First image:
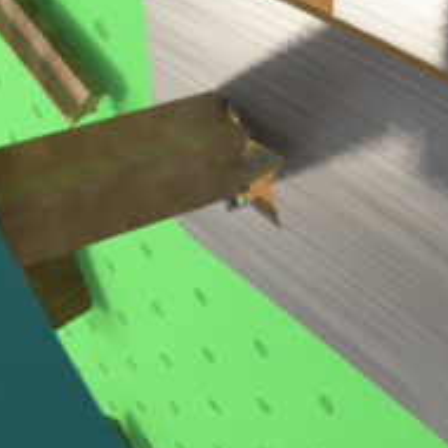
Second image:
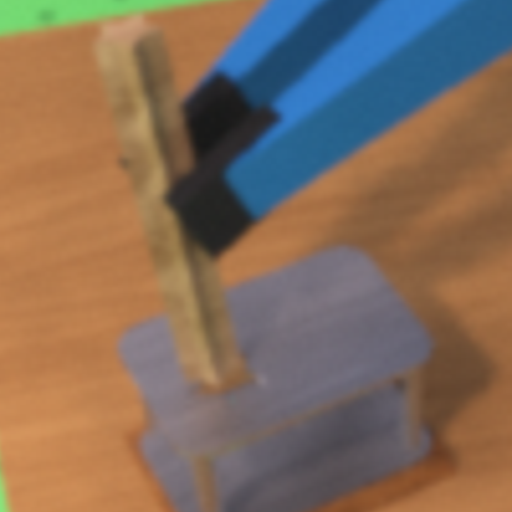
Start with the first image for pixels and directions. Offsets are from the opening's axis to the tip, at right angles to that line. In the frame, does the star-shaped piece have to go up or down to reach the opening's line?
It has to go down in the frame.
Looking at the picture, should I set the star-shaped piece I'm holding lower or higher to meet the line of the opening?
lower
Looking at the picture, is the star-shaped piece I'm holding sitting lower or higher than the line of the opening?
higher
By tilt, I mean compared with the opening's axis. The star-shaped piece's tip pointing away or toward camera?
away
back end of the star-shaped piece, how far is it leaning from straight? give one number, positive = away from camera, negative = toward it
-6°
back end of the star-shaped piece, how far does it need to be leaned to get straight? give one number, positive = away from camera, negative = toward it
+6°
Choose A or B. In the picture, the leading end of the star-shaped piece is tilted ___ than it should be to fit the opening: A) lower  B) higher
A
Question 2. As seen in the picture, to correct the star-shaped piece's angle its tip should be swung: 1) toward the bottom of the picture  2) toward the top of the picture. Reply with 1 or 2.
2
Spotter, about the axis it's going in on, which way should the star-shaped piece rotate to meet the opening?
Clockwise
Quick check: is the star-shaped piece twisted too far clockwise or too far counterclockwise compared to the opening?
counterclockwise
